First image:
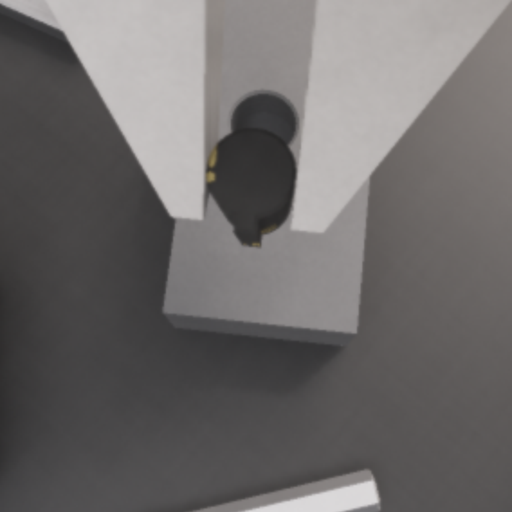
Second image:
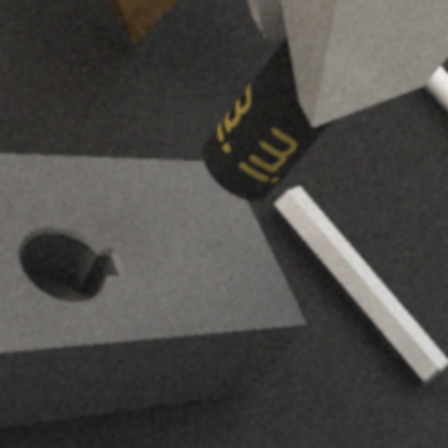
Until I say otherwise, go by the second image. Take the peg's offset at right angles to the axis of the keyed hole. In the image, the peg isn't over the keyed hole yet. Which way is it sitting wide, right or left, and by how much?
Right, 12 mm
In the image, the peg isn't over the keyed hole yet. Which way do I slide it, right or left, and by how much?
Left, 12 mm
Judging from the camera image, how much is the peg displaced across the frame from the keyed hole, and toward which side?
12 mm toward the right
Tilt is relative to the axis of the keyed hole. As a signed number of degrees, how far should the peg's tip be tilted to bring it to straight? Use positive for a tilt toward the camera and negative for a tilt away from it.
-7°
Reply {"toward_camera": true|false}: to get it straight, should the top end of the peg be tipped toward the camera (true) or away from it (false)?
{"toward_camera": true}
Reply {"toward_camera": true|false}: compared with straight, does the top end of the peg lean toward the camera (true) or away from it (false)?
{"toward_camera": false}
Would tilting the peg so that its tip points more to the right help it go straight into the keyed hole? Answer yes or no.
yes
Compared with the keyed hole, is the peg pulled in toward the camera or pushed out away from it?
Pushed out
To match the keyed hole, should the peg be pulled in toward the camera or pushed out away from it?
Pulled in
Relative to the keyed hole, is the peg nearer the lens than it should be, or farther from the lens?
Farther
